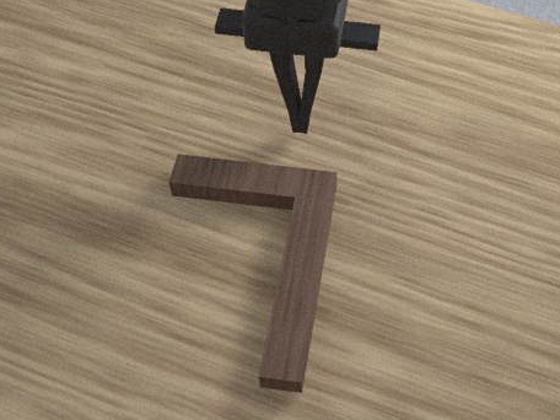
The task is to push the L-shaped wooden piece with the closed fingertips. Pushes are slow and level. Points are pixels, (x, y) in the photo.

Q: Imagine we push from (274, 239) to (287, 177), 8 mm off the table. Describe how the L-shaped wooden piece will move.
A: It slides along with almost no turn.
